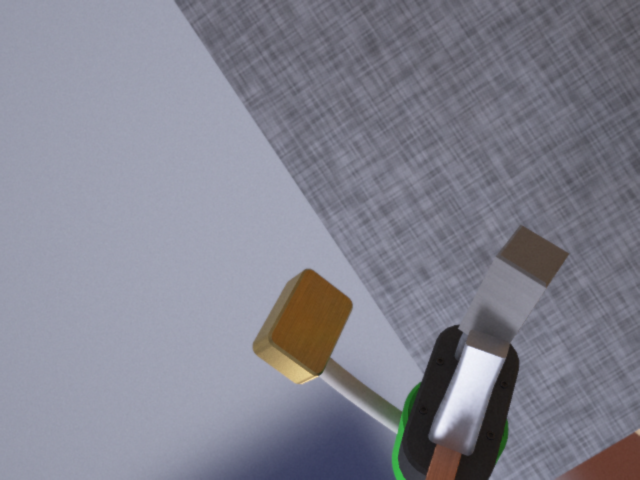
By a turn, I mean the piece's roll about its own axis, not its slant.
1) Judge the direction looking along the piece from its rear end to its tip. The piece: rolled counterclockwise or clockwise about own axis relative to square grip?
counterclockwise
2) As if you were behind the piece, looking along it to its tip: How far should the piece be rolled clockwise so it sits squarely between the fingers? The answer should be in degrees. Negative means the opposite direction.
14.8
